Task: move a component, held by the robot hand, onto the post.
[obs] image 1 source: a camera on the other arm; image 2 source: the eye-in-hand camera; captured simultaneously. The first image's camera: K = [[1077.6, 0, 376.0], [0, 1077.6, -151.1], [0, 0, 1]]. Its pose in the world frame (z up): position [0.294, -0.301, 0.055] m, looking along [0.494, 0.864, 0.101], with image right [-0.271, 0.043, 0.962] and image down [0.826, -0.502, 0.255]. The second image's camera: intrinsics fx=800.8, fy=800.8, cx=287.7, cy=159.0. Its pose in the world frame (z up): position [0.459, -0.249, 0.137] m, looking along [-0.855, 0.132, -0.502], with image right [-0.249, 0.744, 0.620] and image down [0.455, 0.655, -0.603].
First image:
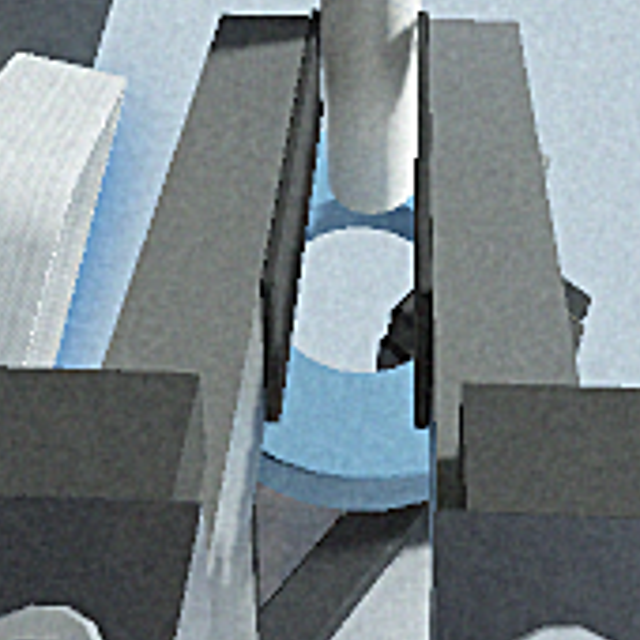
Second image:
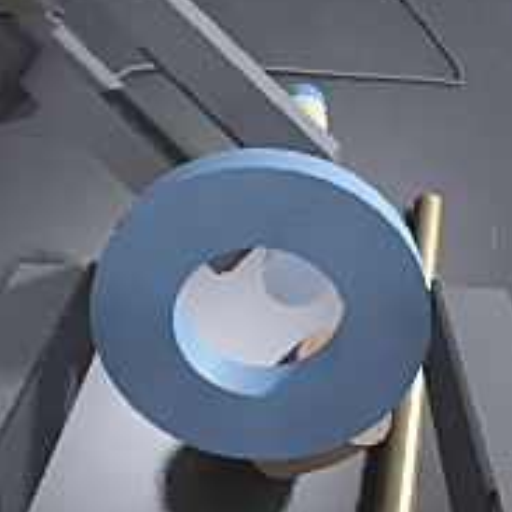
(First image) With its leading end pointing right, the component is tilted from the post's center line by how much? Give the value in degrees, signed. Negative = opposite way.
2

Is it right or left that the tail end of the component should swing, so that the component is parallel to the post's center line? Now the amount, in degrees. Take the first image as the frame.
Right, 2 deg

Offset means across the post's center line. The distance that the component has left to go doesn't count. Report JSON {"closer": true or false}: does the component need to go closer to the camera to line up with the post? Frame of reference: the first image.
{"closer": false}

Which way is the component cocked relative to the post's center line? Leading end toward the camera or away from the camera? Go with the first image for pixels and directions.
Toward
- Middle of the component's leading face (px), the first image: [362, 277]
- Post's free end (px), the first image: [371, 177]
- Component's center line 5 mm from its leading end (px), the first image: [360, 305]
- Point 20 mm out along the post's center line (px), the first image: [372, 296]
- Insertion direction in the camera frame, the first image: [0.00, -0.83, -0.56]
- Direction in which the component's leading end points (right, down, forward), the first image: [0.04, -0.81, -0.58]
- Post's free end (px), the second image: [295, 277]
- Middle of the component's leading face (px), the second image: [262, 298]
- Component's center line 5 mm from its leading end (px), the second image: [260, 320]
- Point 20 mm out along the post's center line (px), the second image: [292, 360]
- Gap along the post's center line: 10 mm
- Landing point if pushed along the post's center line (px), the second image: [266, 261]
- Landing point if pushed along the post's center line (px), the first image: [361, 213]

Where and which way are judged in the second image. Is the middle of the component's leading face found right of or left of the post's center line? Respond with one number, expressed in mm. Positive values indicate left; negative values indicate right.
4
